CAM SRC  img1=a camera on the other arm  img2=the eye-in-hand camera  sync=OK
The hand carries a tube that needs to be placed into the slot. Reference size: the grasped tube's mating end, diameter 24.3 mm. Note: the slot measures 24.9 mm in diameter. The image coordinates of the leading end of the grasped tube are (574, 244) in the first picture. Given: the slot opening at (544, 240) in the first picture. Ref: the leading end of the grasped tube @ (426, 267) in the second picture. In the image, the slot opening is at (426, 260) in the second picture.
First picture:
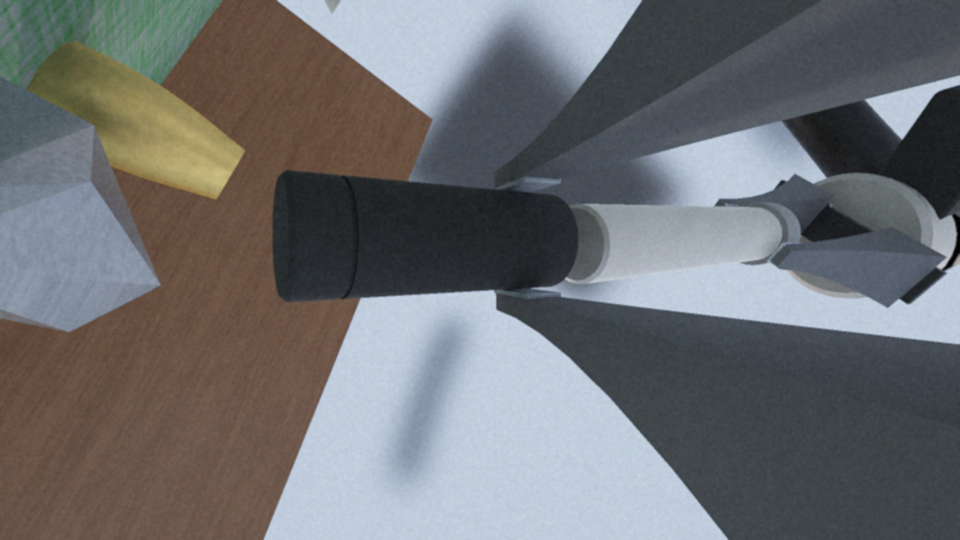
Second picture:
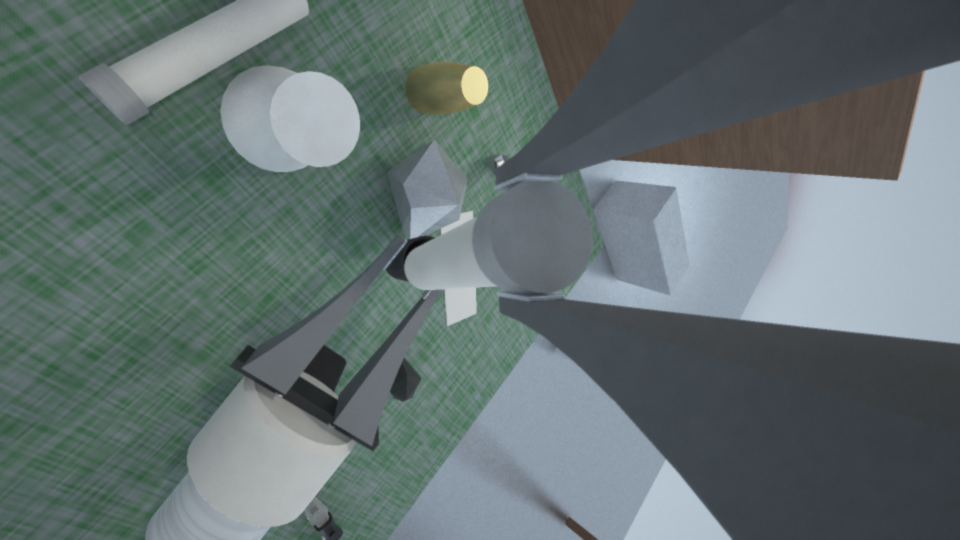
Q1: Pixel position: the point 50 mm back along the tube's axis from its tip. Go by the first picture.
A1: (668, 238)
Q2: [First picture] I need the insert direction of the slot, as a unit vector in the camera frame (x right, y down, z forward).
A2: [-0.85, 0.01, -0.53]
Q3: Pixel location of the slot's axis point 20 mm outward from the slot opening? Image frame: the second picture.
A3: (435, 260)
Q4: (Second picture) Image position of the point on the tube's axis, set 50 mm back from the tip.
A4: (452, 260)
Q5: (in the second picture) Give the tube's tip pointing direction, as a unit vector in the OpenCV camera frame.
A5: [-0.34, 0.08, 0.94]
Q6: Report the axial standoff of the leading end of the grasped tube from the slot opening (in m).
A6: 0.0080 m
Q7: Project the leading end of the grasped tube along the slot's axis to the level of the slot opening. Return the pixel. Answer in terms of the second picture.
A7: (423, 267)
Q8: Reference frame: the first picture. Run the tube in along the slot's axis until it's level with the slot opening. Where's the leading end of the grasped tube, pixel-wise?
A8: (554, 244)
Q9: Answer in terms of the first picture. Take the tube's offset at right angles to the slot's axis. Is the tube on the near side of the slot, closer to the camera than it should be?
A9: Yes
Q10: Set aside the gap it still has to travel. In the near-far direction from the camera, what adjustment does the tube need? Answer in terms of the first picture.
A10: Move it farther from the camera.
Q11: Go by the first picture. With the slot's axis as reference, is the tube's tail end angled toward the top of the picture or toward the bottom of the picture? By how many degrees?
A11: Up, 3°
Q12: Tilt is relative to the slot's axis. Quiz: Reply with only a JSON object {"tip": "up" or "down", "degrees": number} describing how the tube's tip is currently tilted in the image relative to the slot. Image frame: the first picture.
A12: {"tip": "down", "degrees": 3}
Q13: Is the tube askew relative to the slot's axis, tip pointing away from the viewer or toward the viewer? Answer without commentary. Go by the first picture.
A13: Toward
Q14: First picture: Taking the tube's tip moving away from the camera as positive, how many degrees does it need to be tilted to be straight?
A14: 3°
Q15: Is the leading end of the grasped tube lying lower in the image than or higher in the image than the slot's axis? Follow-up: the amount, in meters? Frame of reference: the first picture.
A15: Lower, 0.0009 m
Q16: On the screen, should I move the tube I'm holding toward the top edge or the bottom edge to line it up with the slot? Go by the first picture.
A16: top
